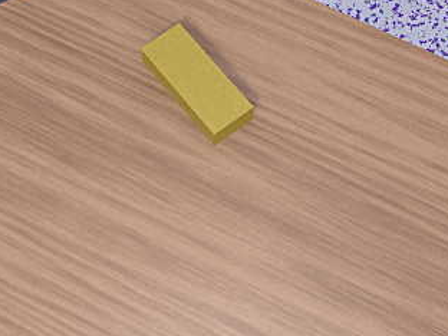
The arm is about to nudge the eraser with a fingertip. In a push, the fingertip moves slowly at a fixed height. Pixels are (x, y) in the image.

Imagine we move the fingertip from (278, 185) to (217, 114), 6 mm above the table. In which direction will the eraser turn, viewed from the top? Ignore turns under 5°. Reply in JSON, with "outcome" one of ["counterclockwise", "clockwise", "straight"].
{"outcome": "straight"}
